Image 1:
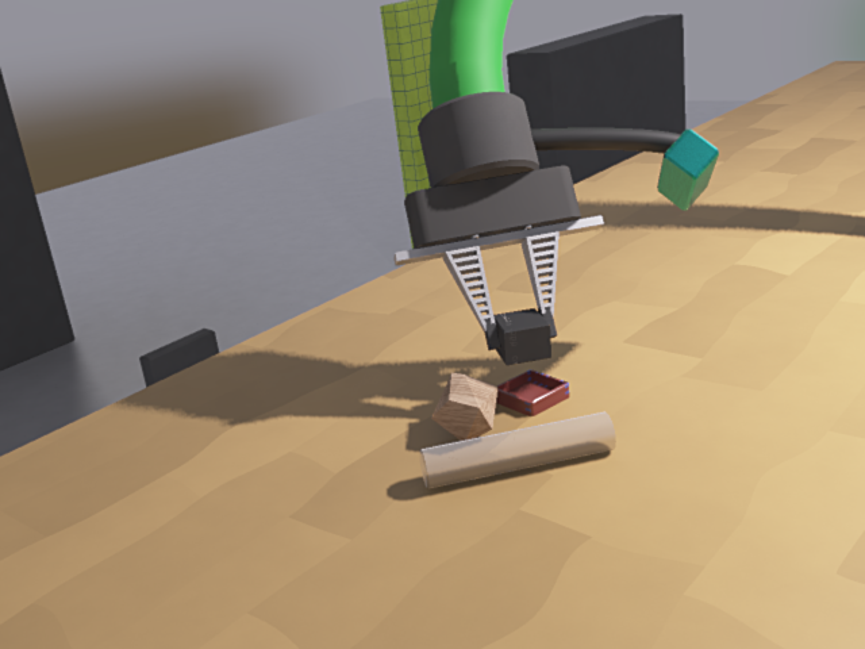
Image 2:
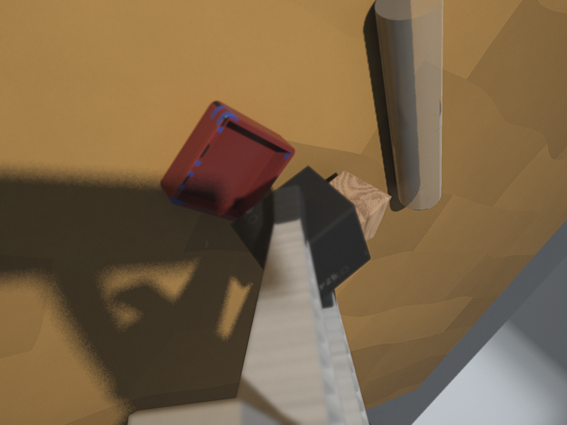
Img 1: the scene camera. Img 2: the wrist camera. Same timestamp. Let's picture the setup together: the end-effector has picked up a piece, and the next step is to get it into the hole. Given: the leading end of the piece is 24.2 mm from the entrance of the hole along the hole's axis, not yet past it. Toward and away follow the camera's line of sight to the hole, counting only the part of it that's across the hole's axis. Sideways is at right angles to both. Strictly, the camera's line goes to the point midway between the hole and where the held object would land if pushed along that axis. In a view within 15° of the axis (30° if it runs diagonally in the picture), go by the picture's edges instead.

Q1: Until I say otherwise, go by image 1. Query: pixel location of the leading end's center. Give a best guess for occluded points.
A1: (521, 353)
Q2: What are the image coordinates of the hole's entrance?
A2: (530, 385)
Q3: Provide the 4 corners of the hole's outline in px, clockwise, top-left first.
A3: (495, 387), (530, 370), (565, 382), (530, 400)
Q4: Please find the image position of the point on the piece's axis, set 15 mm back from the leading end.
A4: (520, 331)
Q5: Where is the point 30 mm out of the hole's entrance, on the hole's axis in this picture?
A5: (526, 341)
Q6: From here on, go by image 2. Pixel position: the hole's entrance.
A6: (237, 175)
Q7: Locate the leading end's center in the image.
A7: (283, 220)
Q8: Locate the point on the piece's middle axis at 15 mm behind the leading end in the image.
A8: (310, 249)
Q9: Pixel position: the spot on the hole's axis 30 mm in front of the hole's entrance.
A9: (282, 228)
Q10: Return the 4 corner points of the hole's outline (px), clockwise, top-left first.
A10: (229, 120), (291, 153), (243, 219), (176, 199)
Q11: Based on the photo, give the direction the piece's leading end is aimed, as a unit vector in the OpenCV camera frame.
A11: [-0.55, -0.56, 0.62]
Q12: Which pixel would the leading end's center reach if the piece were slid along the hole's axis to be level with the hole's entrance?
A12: (247, 178)
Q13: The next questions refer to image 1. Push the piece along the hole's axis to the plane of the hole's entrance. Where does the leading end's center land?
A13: (525, 388)
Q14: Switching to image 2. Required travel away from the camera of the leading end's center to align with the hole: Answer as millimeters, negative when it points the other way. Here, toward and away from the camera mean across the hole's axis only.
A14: -4.7
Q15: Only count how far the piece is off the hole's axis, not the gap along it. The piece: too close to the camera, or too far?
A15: Too far
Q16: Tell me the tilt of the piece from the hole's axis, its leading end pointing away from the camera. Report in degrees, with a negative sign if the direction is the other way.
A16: 1
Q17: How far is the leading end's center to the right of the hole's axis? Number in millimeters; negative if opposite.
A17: 2.0
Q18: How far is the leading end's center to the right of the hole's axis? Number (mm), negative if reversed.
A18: 2.0
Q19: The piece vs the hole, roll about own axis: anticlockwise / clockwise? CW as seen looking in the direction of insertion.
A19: clockwise
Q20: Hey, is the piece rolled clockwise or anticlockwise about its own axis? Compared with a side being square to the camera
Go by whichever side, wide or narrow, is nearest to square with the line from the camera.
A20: clockwise
